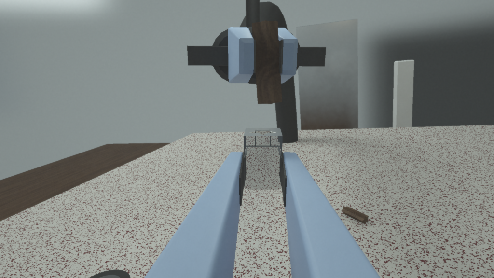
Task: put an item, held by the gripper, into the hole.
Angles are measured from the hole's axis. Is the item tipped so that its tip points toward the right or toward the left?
Its tip points toward the right.
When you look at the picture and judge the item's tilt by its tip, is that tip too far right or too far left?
The tip is too far right.
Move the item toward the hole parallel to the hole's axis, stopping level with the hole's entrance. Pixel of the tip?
x=269, y=134
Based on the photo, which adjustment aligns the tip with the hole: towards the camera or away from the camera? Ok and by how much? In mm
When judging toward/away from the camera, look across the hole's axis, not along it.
Hard to tell from this view: somewhere between 0.0 mm and 11.0 mm away. I'd look again from closer, or from another side.
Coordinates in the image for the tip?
x=269, y=102
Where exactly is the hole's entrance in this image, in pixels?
x=262, y=131
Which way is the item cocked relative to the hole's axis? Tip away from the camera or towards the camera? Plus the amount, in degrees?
1 degree away
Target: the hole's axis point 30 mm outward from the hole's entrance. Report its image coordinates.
x=263, y=70
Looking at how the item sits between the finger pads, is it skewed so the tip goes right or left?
Right
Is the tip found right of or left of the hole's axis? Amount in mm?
3.1 mm right
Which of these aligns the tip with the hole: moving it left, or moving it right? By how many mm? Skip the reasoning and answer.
3.1 mm left
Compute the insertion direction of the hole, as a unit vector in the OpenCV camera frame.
[0.01, 0.97, 0.23]
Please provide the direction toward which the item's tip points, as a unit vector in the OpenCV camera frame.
[0.08, 0.97, 0.24]
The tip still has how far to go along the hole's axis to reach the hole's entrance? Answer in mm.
15.4 mm
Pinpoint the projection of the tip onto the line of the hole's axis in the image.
x=263, y=101
